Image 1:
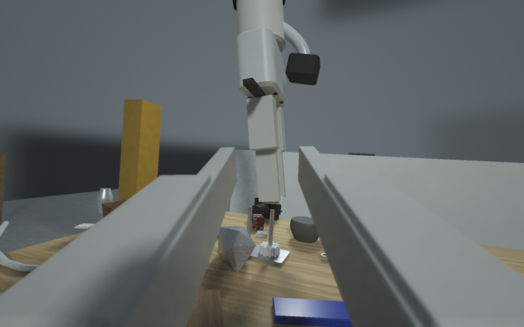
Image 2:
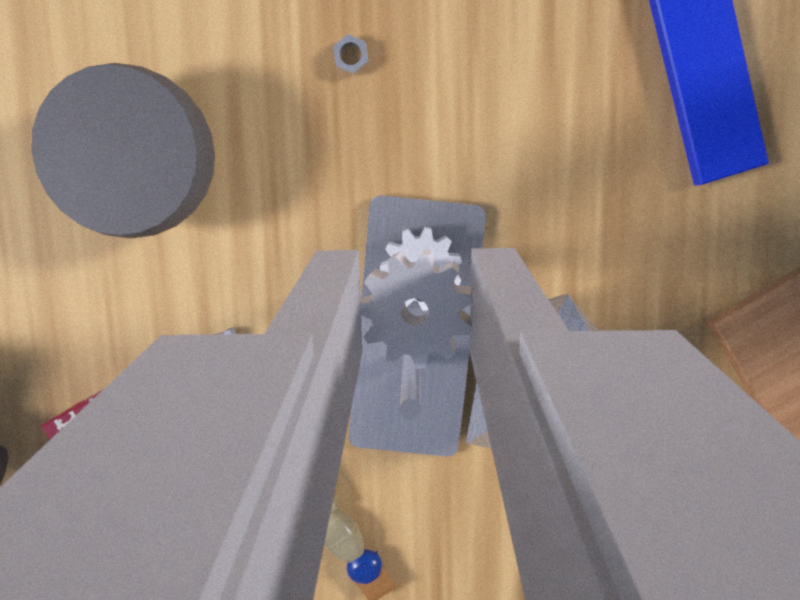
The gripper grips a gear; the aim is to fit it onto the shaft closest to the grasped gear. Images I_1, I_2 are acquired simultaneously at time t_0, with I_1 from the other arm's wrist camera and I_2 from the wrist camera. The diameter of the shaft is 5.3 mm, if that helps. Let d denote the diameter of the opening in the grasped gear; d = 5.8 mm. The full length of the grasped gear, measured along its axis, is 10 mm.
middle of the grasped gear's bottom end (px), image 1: (271, 203)
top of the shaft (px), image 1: (272, 209)
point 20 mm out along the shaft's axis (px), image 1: (273, 193)
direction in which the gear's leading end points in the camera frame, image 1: [-0.07, 0.99, -0.09]
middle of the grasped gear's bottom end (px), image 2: (418, 303)
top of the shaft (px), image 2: (422, 291)
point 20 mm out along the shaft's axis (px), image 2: (424, 305)
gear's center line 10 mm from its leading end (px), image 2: (414, 312)
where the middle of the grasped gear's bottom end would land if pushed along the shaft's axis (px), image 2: (418, 297)
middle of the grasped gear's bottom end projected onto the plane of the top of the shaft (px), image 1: (271, 209)
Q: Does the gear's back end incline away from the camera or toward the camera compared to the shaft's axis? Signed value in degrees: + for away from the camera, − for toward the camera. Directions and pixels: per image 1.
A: +5.1
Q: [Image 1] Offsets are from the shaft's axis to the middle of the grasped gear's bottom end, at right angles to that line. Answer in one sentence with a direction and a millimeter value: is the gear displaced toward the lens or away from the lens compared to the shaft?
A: It is displaced 1.4 mm away from the lens.
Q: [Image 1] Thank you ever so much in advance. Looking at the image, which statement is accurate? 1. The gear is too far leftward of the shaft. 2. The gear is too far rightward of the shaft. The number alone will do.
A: 1
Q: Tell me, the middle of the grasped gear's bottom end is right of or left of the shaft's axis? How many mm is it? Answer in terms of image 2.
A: 1.1 mm left
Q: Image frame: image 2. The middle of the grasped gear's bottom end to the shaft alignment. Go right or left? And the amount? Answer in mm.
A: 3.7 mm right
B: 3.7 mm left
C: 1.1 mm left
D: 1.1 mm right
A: D
